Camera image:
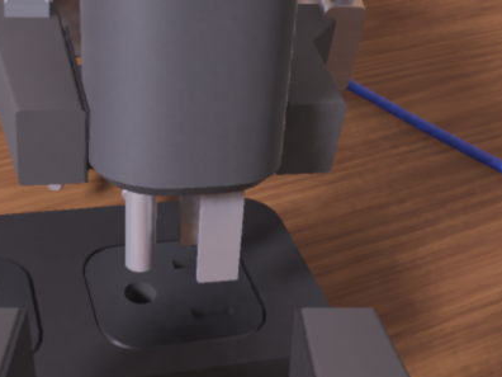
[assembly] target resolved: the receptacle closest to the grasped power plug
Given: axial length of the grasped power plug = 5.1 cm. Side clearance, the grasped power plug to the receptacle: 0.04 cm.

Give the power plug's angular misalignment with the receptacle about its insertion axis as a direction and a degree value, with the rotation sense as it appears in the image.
clockwise 3 deg

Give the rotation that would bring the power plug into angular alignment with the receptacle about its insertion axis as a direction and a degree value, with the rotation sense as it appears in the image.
anticlockwise 3 deg

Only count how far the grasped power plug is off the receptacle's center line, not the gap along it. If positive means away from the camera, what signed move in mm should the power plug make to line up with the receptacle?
+3.4 mm

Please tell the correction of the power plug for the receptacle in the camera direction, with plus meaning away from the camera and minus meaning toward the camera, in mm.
+3.4 mm

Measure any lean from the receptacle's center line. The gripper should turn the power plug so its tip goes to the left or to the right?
So the tip goes to the left.

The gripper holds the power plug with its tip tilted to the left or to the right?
The tip is tilted to the right.

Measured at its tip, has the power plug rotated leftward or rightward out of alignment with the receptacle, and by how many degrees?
Rightward, 4°

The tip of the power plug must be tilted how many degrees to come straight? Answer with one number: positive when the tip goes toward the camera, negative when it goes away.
-12°

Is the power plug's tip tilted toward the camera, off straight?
Yes.
